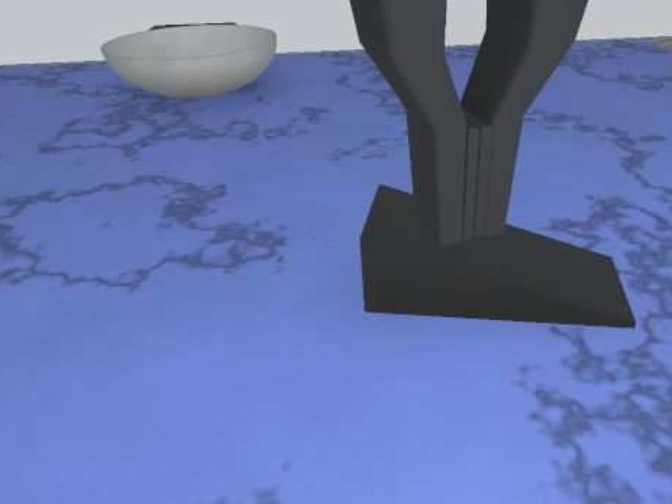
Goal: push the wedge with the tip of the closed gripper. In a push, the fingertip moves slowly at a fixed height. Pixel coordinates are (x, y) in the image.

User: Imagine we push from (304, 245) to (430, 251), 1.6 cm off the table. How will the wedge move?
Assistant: It slides along with almost no turn.
